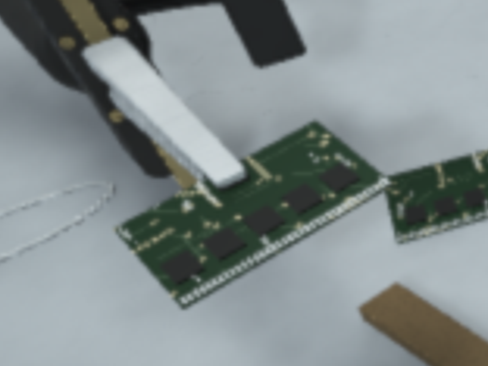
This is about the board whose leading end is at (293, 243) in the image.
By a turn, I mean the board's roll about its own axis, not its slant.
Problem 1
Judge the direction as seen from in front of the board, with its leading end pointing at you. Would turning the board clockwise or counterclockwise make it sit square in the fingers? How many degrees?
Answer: 4 degrees clockwise
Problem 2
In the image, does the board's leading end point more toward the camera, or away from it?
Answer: toward
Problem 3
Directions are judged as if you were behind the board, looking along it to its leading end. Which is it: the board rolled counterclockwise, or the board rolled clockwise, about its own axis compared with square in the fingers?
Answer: clockwise
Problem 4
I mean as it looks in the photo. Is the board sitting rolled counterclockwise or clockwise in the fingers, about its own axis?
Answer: counterclockwise
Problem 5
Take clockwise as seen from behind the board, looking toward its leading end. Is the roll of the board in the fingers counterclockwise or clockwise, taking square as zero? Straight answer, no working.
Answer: clockwise
